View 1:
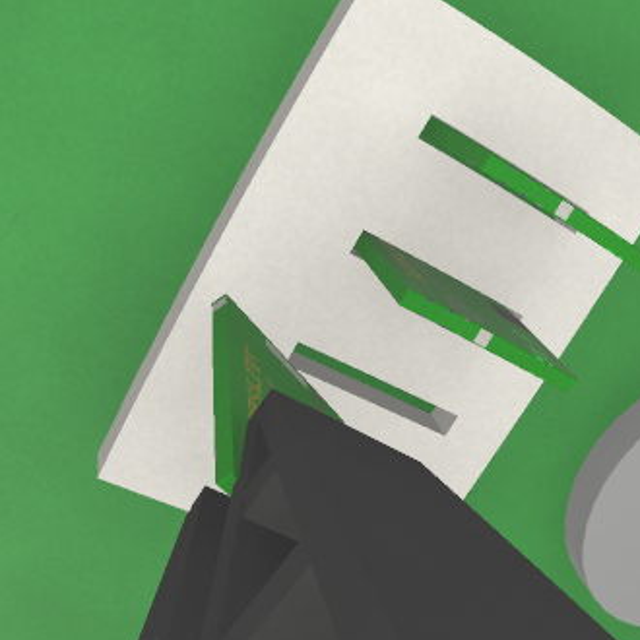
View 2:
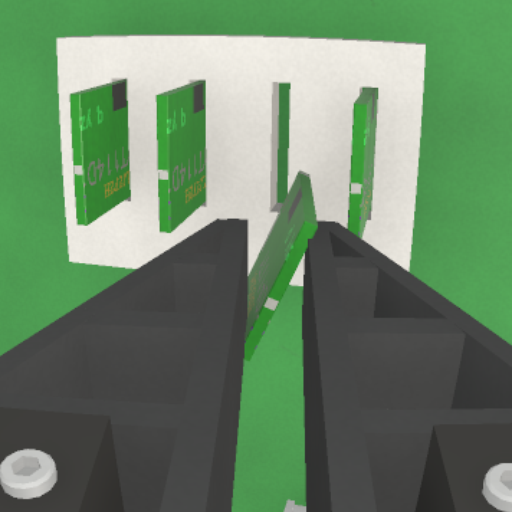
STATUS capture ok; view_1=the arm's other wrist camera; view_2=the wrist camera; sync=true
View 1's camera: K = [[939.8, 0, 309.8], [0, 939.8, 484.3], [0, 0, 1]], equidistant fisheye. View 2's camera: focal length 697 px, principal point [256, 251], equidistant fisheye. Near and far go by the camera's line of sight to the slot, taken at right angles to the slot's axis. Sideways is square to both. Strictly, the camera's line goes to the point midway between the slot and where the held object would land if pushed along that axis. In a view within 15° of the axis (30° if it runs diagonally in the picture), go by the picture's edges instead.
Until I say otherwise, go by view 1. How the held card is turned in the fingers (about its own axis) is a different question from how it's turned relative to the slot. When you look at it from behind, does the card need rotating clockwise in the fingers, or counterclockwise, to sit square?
counterclockwise

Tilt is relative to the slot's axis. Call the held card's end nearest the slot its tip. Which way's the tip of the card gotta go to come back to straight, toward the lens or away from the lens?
Away

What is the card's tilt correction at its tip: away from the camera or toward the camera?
The tip needs 7° away from the camera.

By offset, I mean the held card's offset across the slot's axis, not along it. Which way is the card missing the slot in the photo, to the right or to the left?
It's missing it to the left.

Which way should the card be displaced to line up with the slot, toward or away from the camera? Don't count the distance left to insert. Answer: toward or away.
away

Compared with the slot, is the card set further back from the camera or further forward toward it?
Further forward

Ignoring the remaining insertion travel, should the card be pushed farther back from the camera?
Yes.

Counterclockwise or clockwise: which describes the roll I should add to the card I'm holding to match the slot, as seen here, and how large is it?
Counterclockwise, 23°.

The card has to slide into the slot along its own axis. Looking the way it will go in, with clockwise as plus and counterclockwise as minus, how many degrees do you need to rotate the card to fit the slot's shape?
-23°

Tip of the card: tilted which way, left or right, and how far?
9° to the right
